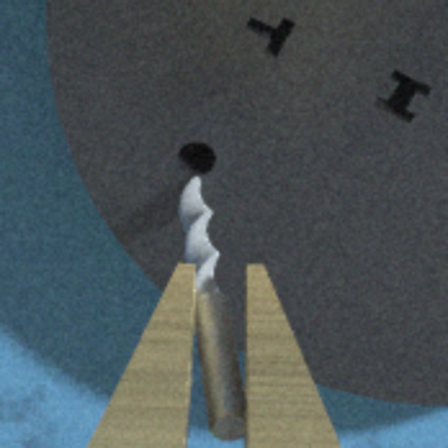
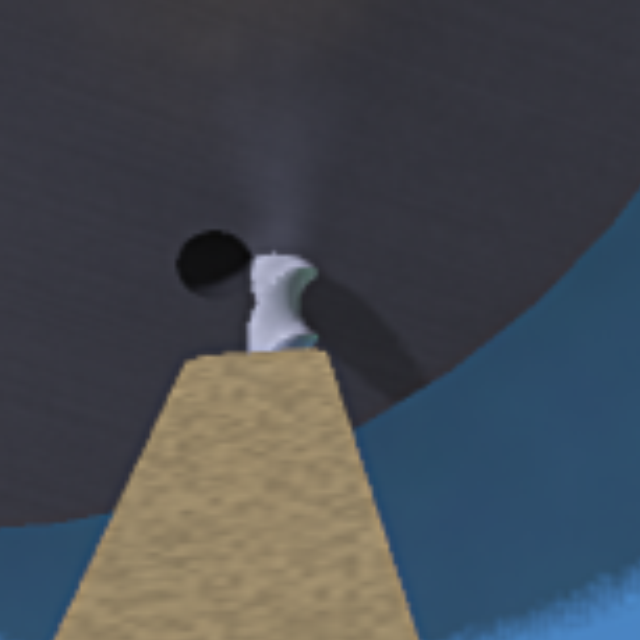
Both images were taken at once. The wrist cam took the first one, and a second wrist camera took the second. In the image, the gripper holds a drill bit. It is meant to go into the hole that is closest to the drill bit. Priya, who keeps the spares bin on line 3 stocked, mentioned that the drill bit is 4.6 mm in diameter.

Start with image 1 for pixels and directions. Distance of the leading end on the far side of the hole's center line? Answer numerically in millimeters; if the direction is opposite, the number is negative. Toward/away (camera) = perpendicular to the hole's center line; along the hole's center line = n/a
4.8

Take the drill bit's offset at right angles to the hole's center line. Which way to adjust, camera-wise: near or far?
Near.

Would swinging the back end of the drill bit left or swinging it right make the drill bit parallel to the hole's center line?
Left

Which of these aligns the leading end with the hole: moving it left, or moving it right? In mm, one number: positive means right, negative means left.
0.3

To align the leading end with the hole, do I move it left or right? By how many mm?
Right, 0.3 mm
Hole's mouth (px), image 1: x=196, y=158
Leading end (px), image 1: x=192, y=190
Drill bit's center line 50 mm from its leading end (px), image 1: x=224, y=394
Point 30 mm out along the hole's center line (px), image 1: x=189, y=266
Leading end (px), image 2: x=284, y=268
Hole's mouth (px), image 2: x=215, y=265
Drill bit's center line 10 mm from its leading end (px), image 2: x=282, y=325
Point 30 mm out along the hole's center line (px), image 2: x=200, y=497
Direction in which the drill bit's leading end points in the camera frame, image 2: [0.04, -0.44, 0.89]
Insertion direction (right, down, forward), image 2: [0.04, -0.54, 0.84]
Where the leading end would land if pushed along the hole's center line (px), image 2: x=284, y=266
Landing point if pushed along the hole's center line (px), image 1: x=192, y=189
